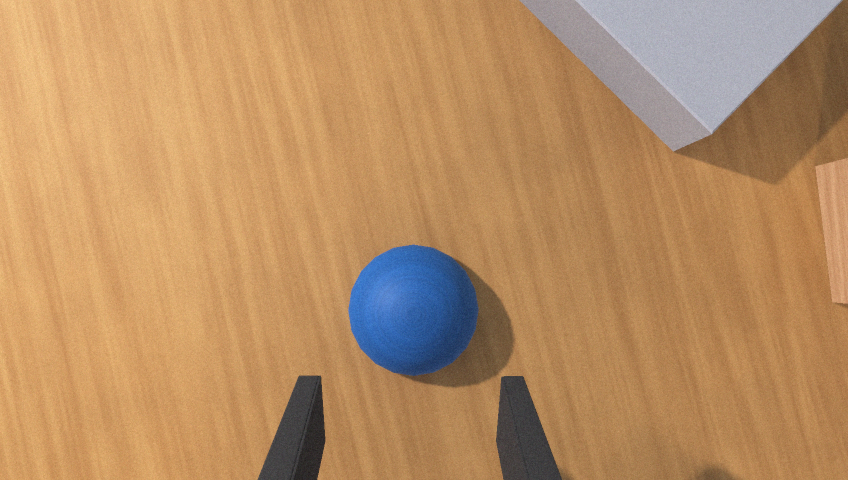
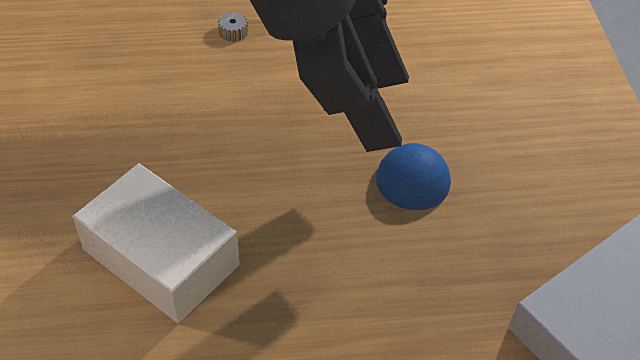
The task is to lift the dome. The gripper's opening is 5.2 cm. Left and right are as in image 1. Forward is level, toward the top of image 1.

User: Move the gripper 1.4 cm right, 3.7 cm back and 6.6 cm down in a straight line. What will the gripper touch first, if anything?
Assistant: The table
